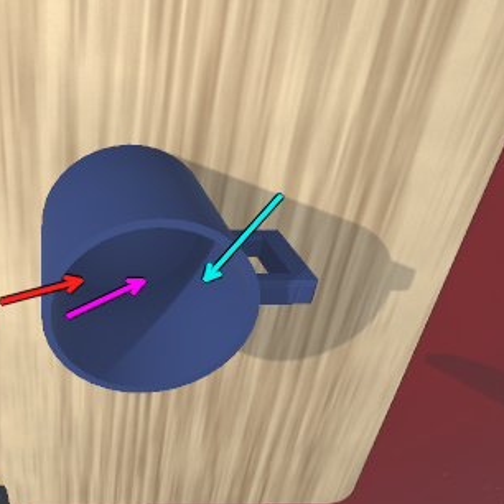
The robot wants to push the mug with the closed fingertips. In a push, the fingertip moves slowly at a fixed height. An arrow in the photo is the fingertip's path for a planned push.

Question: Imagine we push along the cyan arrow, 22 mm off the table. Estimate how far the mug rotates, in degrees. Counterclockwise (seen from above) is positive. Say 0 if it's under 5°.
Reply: -33
